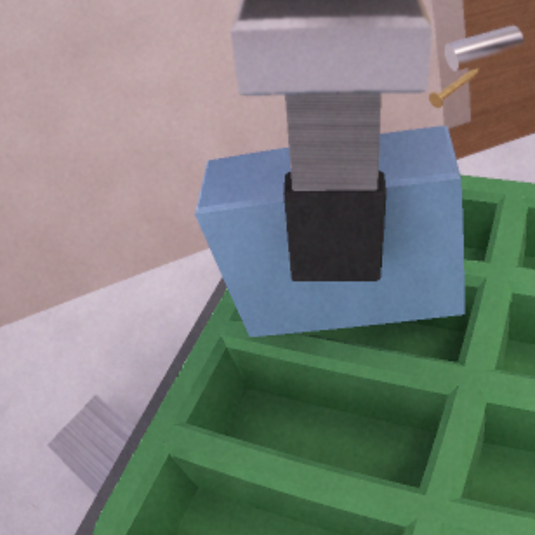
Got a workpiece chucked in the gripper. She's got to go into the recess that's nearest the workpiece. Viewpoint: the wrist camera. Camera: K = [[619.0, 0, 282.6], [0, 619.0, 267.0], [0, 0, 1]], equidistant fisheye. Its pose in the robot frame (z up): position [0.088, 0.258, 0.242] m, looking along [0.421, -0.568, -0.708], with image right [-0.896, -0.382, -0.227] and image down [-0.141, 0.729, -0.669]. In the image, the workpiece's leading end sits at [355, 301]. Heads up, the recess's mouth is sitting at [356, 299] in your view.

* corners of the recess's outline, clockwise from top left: [273, 251], [477, 282], [457, 357], [238, 315]
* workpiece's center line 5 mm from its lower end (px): [352, 287]
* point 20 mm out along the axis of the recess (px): [344, 244]
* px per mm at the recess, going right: 4.0
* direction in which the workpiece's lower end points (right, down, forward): [0.23, 0.67, 0.71]
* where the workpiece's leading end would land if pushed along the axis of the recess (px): [357, 312]
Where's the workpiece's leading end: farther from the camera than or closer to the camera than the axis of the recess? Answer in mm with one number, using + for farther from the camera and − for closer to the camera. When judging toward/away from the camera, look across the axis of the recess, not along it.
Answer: -4.0
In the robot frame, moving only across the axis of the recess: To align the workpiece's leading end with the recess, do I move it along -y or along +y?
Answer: -y
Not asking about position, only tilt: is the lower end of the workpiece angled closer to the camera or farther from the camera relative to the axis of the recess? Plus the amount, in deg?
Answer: 0°
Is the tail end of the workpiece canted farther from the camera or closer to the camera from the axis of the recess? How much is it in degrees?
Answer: 0°
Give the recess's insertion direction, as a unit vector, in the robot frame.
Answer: [0.00, 0.00, -1.00]
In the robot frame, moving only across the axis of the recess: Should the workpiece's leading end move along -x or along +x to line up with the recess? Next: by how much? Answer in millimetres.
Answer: +x, 1.5 mm
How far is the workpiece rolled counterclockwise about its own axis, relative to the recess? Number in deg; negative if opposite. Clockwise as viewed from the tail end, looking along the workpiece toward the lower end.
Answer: 20
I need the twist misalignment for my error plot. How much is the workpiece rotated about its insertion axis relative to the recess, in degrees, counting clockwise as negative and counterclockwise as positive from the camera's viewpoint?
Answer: 20°
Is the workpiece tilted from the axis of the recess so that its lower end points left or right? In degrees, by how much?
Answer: 0°
